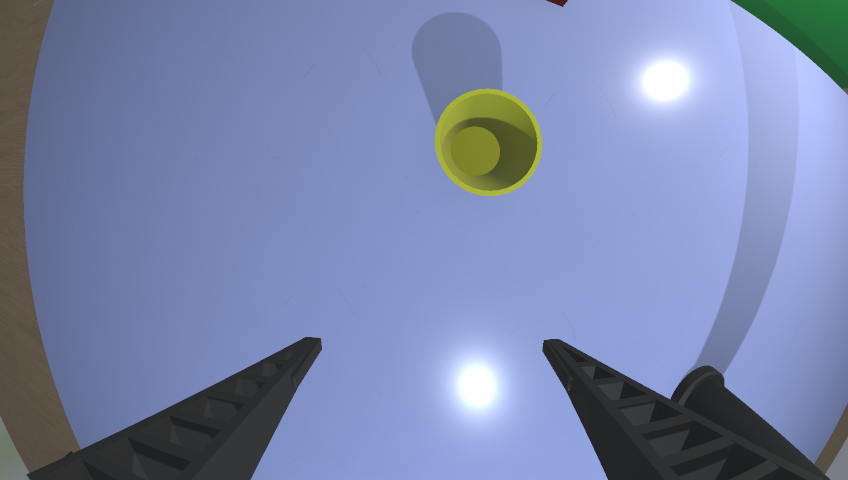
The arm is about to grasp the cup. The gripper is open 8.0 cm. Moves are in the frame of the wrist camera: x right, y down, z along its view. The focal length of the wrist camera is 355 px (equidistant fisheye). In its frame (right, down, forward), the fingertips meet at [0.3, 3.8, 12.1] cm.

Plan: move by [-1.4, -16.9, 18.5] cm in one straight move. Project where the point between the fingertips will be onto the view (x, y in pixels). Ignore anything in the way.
[411, 96]

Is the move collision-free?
No.

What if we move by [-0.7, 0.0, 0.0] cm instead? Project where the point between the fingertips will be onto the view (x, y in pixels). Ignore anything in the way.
[412, 347]

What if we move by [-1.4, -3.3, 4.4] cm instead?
[400, 251]

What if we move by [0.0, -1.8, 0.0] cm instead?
[432, 297]

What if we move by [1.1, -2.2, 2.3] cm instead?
[457, 279]

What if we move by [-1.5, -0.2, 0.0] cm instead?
[388, 341]

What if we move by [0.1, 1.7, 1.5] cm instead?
[433, 375]

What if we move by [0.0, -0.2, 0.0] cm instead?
[431, 342]
